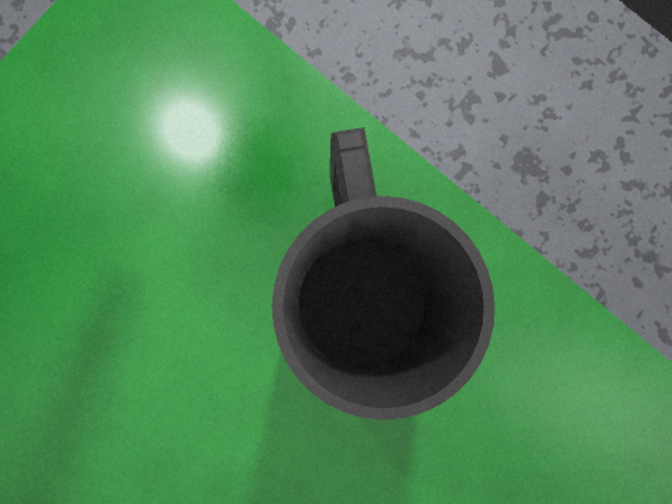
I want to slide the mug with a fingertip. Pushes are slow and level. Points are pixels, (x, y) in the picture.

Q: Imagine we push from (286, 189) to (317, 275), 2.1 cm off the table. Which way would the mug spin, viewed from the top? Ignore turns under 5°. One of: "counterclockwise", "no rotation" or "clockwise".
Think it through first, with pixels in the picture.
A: In the picture, it goes mostly down.
The center of mass is at (365, 289).
The push's line passes left of the center of mass.
Pushing down, left of the center of mass, turns it counterclockwise.
Answer: counterclockwise
